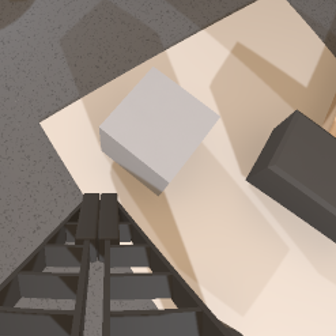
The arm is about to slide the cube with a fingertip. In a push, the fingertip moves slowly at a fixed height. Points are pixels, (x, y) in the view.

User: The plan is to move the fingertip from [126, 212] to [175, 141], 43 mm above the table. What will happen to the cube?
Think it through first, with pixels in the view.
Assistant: In the view, it goes mostly up.
The center of mass is at [156, 135]. Projected to the push's height, it's at [159, 126].
The push's line passes right of the center of mass.
Pushing up, right of the center of mass, turns it counterclockwise.
Answer: It slides, and turns counterclockwise by about 30° (seen from above).
